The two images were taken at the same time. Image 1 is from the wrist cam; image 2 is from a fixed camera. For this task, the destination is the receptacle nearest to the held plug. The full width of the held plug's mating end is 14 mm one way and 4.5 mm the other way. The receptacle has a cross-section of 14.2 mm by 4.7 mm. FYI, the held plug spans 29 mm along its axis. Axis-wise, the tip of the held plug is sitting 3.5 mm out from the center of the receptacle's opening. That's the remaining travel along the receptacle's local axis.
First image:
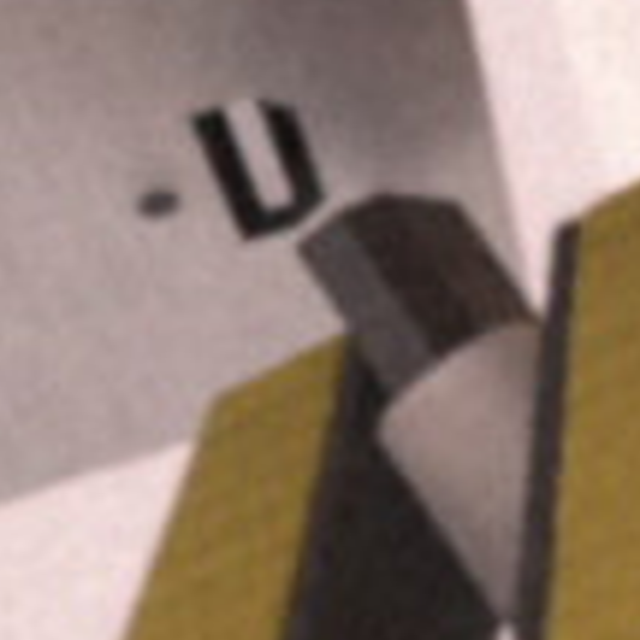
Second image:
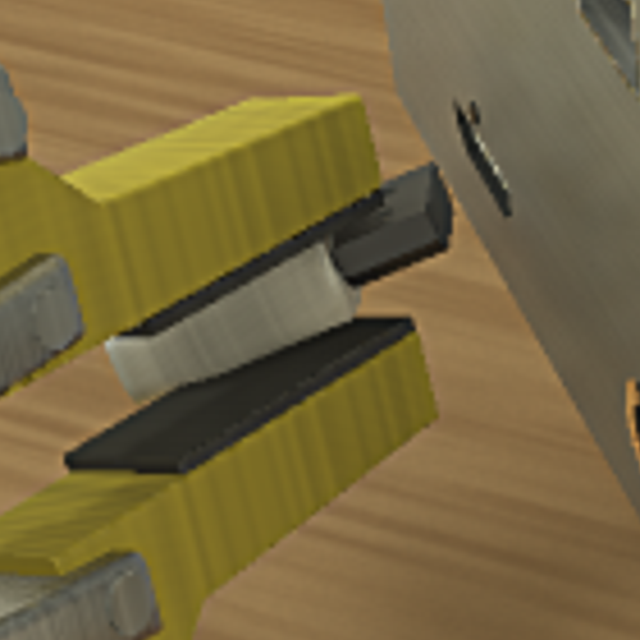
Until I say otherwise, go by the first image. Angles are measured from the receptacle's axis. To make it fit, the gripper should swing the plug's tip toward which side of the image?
Right
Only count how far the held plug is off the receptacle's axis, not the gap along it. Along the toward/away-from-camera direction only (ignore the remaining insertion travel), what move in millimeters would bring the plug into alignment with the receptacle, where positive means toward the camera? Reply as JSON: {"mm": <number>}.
{"mm": 2}
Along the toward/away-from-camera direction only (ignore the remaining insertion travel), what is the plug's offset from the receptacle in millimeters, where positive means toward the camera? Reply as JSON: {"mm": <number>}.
{"mm": -2}
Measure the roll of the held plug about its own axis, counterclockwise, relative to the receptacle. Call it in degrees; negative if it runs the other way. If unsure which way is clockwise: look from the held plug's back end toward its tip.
22
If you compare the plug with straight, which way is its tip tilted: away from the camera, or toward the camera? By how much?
Toward the camera, 11 degrees
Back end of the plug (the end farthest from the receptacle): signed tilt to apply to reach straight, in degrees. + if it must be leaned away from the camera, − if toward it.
-11°
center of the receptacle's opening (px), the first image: (263, 168)
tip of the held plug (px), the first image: (384, 219)
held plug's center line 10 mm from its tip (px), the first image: (501, 388)
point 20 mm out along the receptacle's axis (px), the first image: (370, 552)
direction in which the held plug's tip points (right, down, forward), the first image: [-0.58, -0.77, 0.26]
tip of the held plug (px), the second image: (442, 207)
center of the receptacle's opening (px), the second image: (483, 163)
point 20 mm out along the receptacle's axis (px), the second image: (252, 230)
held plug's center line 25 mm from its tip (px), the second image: (173, 321)
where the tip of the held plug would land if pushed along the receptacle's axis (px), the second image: (481, 196)
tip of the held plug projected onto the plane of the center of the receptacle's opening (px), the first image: (365, 158)
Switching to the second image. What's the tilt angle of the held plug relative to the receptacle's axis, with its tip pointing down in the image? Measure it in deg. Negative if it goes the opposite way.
-7
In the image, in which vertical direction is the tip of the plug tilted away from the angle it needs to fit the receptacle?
Up
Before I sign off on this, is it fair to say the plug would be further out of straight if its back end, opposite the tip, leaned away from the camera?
Yes
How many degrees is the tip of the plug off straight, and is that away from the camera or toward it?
20°, toward the camera
